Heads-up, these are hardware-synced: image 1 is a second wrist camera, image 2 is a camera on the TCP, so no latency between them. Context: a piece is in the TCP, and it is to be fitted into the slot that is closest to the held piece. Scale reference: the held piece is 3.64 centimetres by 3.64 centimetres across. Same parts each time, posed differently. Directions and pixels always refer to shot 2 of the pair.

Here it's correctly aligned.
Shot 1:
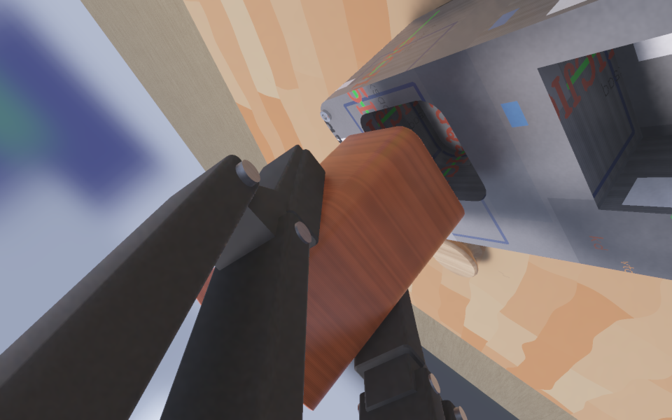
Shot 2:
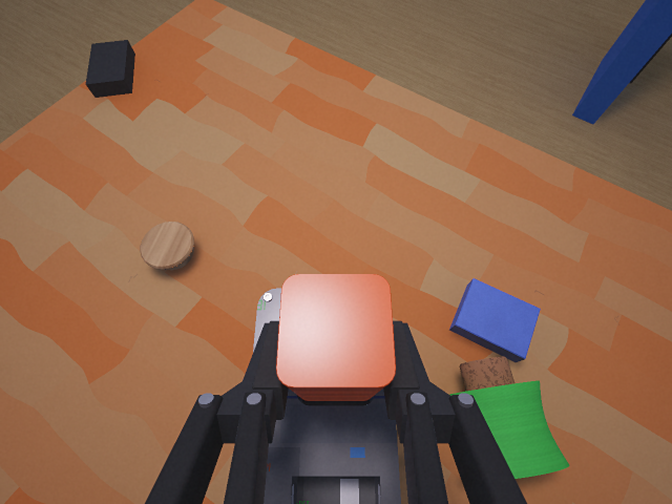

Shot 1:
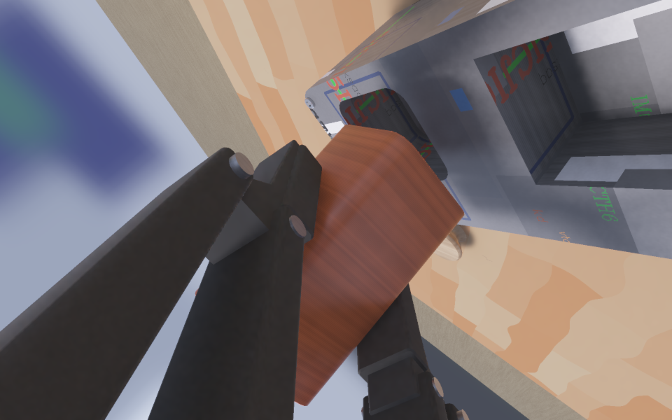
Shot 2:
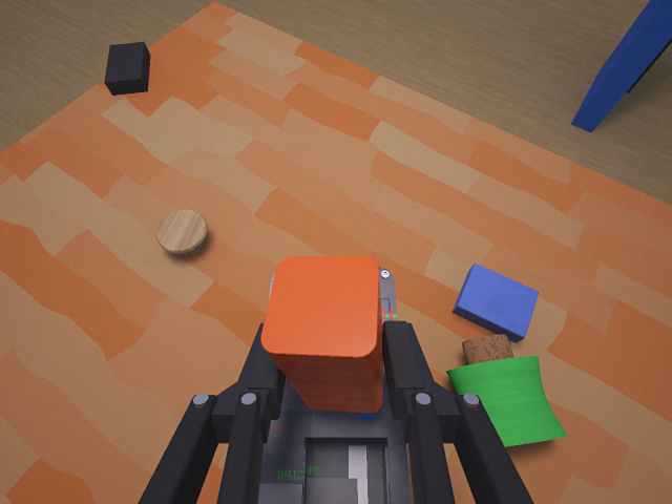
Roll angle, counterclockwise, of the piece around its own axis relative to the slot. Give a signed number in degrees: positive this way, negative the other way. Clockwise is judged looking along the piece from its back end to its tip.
-5
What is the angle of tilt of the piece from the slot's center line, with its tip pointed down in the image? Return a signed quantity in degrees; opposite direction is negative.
10
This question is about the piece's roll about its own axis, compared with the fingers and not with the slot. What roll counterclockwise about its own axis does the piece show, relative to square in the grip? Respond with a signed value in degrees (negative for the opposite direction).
-5
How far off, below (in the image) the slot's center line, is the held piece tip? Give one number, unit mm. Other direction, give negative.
21.1
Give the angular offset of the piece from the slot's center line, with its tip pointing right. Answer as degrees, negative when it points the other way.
7
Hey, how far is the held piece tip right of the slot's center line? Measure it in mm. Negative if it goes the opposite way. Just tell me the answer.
-0.7

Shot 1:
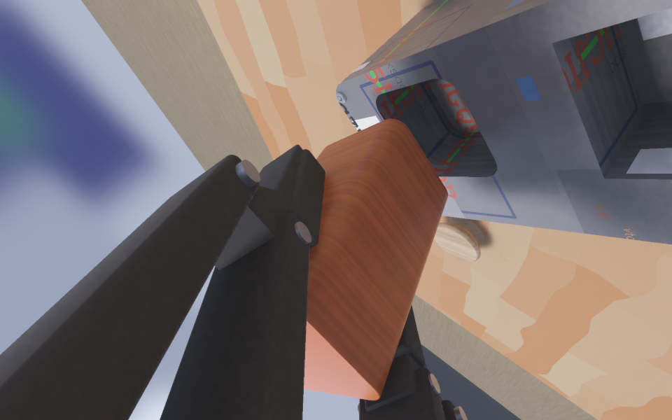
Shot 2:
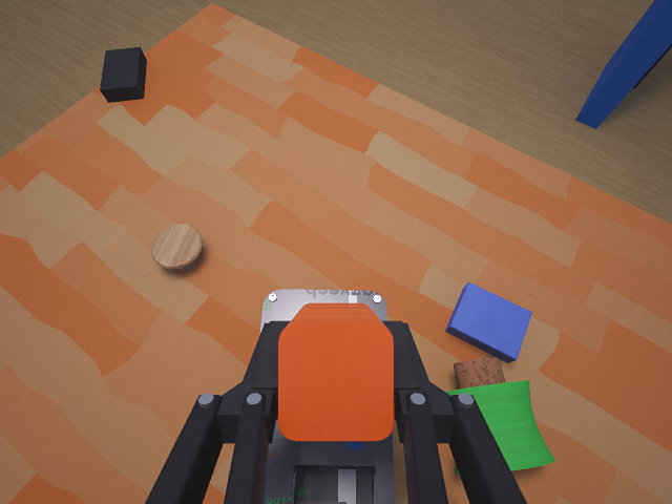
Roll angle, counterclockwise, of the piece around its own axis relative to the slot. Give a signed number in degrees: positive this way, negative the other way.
1
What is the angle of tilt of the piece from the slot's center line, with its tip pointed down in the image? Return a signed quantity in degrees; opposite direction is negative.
-23
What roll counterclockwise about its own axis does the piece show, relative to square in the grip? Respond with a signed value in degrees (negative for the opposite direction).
0
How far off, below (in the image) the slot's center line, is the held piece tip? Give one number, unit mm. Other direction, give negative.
-7.6
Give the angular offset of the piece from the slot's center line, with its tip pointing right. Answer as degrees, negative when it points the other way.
0
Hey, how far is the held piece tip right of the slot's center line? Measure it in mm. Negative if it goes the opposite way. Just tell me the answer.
-0.1

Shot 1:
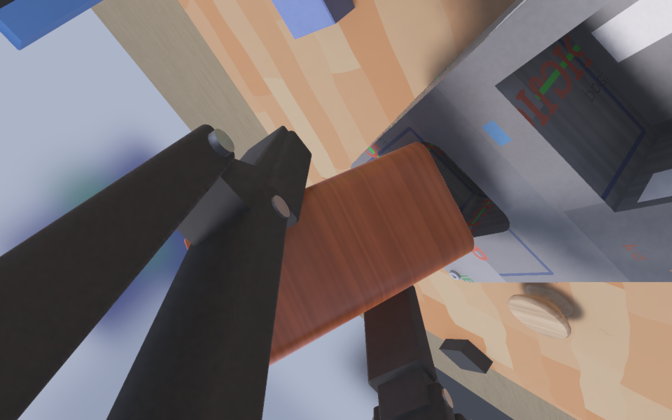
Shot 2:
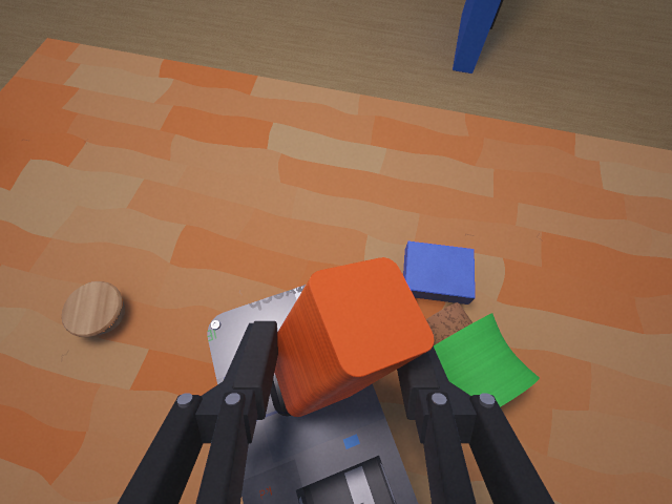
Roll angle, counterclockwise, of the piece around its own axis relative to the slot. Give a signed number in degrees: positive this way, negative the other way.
2
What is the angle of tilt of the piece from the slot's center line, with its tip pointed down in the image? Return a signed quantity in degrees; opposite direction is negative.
8
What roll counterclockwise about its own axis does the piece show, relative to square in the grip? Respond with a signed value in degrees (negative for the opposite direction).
23
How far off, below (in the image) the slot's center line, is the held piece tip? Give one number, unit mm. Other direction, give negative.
2.4
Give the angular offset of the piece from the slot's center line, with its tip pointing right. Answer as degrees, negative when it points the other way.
-20
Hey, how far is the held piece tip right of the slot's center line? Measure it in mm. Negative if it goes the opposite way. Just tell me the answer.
4.8

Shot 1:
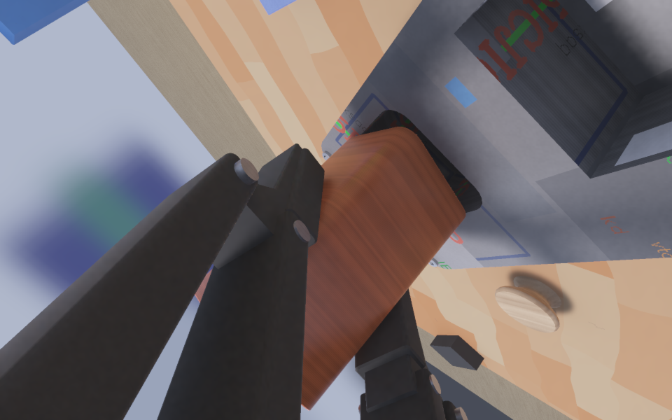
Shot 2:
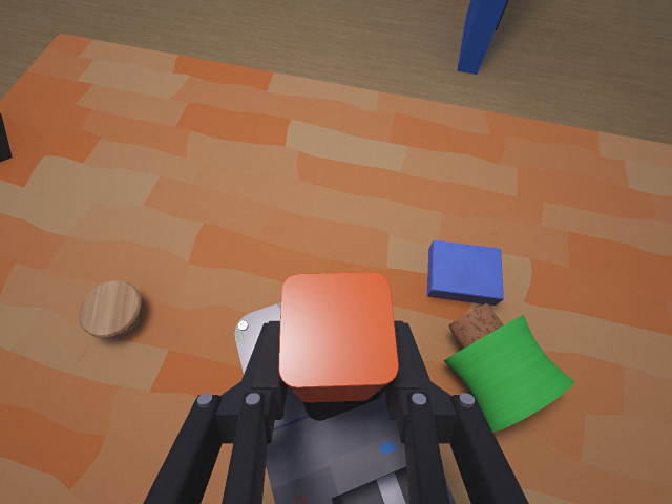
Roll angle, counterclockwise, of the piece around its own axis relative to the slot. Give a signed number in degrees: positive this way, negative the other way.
-18
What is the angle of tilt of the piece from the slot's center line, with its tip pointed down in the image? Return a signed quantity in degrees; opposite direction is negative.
0
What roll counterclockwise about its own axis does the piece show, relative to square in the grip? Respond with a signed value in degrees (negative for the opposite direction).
2
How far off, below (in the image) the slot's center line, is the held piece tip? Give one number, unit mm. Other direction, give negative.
-3.0
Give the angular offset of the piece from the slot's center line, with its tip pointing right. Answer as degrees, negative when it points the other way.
-1
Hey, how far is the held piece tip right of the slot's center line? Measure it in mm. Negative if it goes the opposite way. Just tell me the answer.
-0.8
